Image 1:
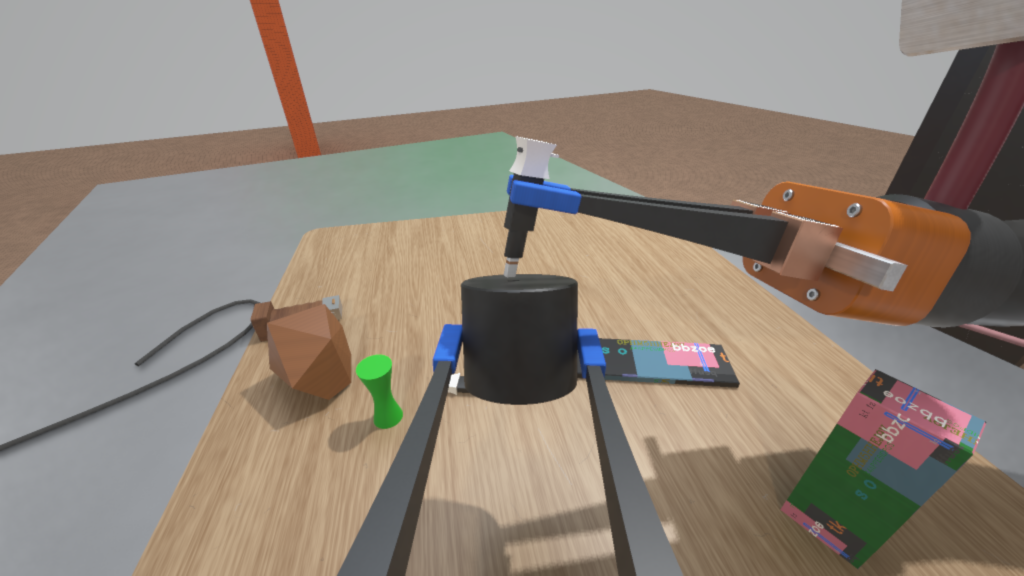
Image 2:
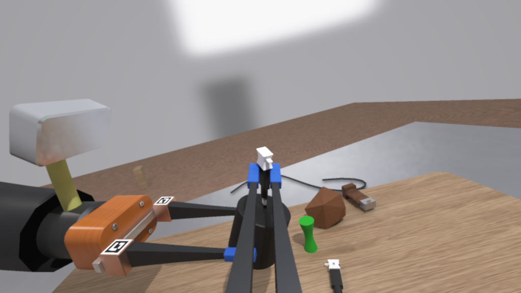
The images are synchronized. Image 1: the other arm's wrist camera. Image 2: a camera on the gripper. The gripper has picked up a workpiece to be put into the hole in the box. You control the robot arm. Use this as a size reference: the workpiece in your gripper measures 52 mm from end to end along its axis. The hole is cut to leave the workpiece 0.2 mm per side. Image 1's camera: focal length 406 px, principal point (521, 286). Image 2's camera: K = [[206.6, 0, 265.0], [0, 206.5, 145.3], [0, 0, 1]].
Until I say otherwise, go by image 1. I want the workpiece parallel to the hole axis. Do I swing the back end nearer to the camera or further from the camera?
further

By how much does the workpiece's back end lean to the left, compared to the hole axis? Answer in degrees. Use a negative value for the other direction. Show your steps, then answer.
Leading end at (509, 275)
50 mm back along its center line: (535, 146)
If it were straight, that would be at (507, 145)
The difference has a component of 27.2 px to the right
At about 2.7 px/mm, that's 27.2 / 2.7 = 10.1 mm
Its back end leans asin(10.1 / 50) = 12° that way, so its leading end points to the left
Answer: -12

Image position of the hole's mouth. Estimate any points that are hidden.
(513, 280)

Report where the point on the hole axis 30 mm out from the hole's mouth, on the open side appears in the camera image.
(512, 205)

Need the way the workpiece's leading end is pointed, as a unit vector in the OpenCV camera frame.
[-0.19, 0.92, 0.35]

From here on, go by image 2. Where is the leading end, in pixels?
(264, 203)

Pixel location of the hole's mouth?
(265, 206)

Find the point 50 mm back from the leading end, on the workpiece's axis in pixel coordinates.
(264, 153)

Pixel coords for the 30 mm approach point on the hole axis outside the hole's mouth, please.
(273, 176)

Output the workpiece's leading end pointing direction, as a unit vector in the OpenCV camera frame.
[-0.01, 0.88, 0.47]

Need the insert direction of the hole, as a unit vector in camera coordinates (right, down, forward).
[-0.23, 0.93, 0.29]

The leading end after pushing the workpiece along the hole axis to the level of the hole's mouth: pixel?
(263, 205)

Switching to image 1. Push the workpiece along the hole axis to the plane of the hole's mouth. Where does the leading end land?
(509, 281)
